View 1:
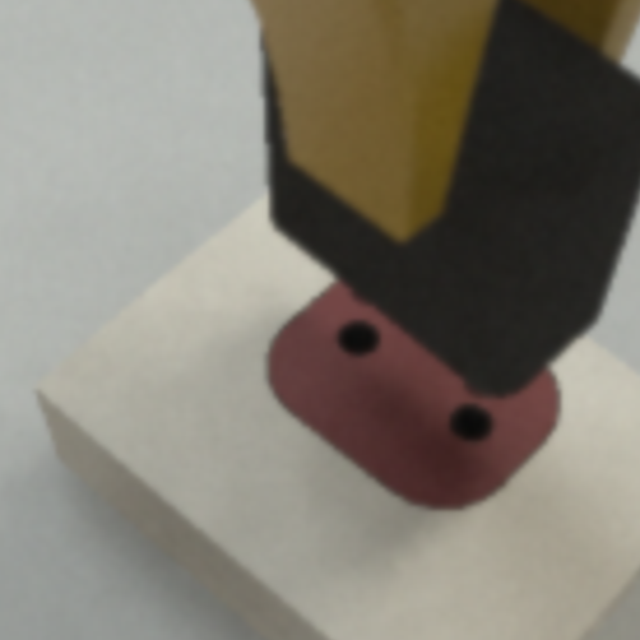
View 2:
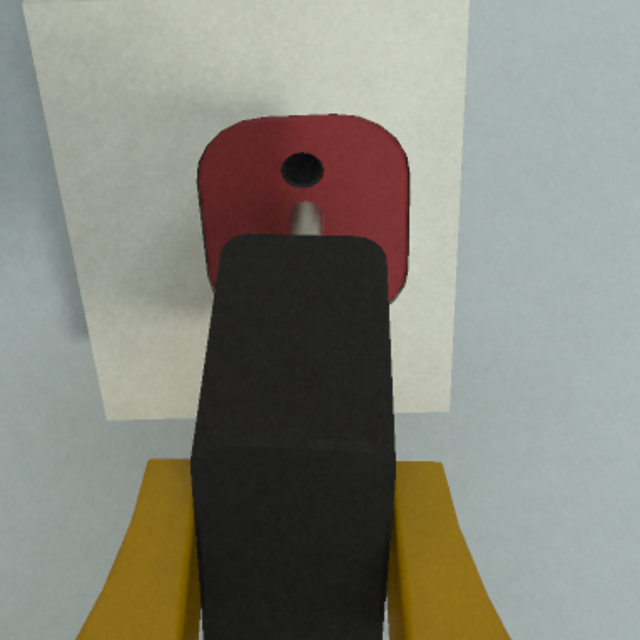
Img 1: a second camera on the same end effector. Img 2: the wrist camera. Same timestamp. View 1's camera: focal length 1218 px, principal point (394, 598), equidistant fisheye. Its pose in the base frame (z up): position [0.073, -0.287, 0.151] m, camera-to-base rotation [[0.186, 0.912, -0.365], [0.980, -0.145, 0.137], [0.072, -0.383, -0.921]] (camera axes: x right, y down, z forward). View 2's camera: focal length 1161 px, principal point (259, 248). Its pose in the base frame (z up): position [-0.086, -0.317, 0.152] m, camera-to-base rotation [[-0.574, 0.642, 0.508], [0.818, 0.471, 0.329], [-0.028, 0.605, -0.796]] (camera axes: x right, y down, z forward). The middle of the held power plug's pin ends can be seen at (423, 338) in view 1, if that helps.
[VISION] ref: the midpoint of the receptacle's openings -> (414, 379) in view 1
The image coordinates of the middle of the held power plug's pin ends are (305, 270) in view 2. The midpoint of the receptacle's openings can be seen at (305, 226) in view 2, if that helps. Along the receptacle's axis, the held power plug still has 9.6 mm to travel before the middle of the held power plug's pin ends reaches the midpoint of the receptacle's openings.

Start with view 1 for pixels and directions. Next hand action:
Roll the held power plug 2.8° anticlockwise, as seen from its tail end. Then slide it straight in.
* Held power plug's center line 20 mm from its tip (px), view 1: (436, 237)
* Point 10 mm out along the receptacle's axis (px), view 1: (421, 335)
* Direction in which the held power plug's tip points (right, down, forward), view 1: [-0.05, 0.36, 0.93]
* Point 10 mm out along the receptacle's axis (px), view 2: (305, 270)
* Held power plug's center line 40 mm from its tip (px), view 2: (295, 502)
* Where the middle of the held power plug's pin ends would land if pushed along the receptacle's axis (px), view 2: (305, 228)
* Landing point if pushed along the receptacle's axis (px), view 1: (416, 380)
